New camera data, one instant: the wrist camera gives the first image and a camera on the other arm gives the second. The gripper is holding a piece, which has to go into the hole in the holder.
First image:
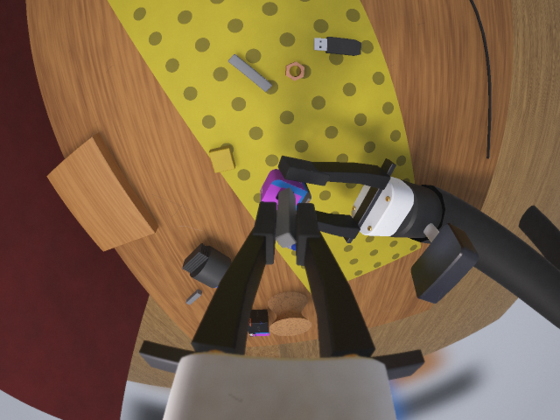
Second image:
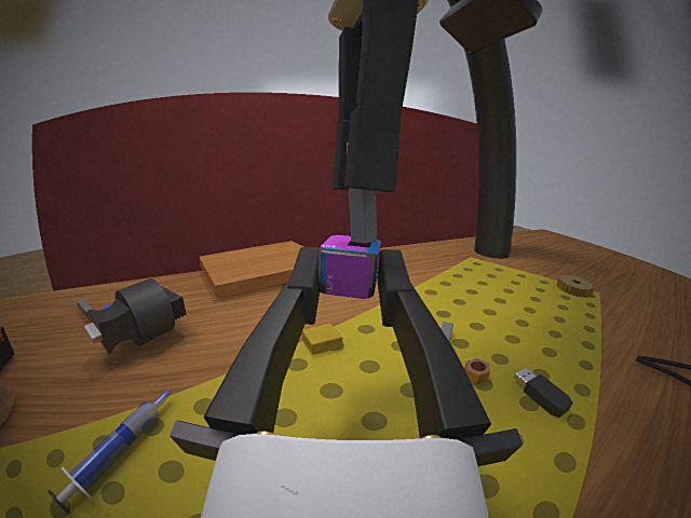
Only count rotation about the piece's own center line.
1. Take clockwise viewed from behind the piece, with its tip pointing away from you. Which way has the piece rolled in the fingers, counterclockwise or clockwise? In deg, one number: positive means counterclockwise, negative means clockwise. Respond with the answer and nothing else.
31
